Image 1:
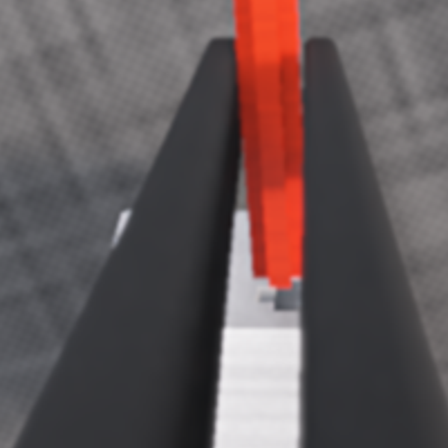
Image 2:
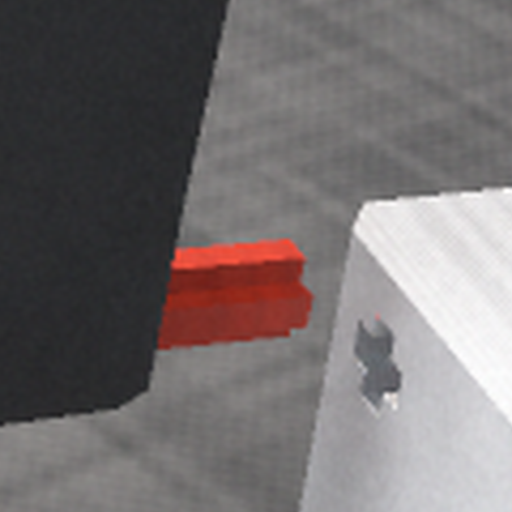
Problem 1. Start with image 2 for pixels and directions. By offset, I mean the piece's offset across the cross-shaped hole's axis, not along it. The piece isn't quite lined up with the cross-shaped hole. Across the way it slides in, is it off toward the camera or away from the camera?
toward
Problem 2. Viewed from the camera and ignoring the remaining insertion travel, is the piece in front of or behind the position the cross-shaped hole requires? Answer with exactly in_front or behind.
in_front
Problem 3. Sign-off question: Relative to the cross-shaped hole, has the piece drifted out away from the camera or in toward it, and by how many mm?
In toward the camera, 5.2 mm
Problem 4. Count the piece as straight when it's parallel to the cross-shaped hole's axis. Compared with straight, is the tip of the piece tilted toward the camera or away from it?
The tip is tilted 3° away from the camera.
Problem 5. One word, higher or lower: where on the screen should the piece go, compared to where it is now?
lower
